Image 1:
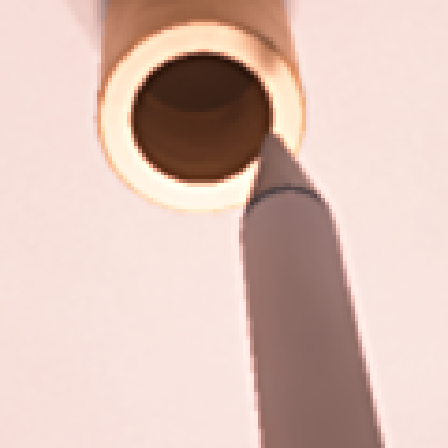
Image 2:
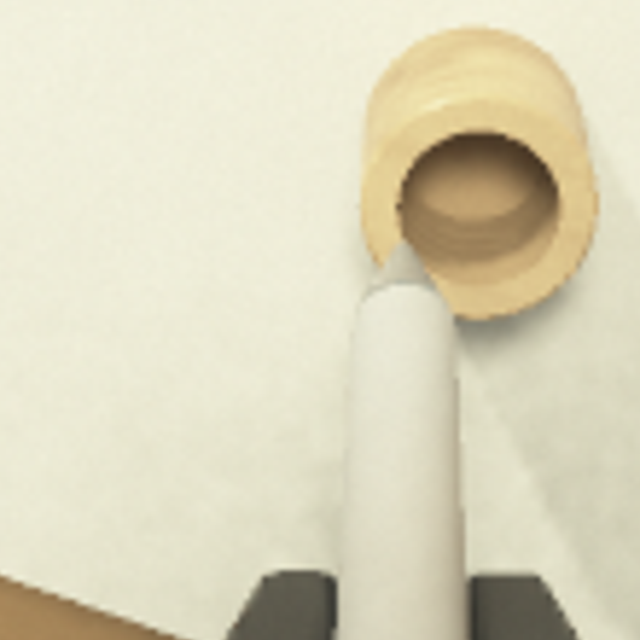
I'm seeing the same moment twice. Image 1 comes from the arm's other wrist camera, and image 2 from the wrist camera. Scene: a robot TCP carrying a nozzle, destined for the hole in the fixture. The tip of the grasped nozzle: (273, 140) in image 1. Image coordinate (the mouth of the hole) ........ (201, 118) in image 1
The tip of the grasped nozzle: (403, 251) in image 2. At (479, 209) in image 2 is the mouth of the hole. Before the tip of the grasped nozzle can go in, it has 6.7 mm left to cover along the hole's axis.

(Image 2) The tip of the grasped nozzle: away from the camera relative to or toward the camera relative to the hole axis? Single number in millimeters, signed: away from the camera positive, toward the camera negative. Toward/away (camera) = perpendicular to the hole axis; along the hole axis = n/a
0.6

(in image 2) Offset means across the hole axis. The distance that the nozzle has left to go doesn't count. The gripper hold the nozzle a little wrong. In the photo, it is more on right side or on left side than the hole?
Left side

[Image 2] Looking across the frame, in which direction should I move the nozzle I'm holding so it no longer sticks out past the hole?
To the right.

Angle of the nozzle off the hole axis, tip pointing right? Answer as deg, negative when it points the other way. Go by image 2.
0

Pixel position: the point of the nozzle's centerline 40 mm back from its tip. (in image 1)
(318, 428)

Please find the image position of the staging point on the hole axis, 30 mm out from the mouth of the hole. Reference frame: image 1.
(214, 300)

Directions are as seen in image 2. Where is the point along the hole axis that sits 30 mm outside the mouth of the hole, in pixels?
(490, 362)

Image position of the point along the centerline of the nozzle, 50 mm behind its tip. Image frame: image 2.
(402, 557)

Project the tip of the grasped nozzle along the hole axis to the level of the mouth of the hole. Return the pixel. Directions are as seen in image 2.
(403, 220)

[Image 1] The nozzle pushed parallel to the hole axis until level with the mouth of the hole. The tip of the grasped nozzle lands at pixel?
(268, 106)

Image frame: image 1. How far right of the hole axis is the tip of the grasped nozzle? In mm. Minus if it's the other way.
5.4
